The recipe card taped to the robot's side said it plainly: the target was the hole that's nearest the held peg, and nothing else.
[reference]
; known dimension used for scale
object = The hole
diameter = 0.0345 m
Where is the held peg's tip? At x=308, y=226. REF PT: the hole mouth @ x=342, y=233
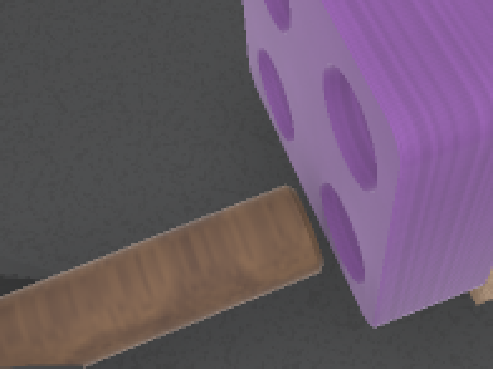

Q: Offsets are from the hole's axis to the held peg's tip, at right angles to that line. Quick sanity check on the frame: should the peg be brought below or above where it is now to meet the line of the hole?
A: Below
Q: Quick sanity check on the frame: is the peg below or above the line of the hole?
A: Above
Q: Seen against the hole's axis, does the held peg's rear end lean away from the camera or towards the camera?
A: Away
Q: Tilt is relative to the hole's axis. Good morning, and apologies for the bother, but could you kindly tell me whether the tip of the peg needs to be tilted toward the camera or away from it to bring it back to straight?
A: Away
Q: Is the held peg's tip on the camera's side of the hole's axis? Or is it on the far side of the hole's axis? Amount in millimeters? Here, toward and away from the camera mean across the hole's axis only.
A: Unclear from this view: probably between 6 mm to the far side and 22 mm to the far side. A closer look or another angle would help.
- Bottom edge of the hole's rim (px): x=361, y=285
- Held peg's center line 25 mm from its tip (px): x=236, y=255
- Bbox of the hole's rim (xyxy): [321, 181, 364, 285]
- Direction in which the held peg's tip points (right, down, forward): [0.93, -0.37, 0.09]
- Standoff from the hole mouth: 7 mm
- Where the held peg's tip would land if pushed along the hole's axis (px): x=329, y=218
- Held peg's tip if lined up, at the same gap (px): x=320, y=241
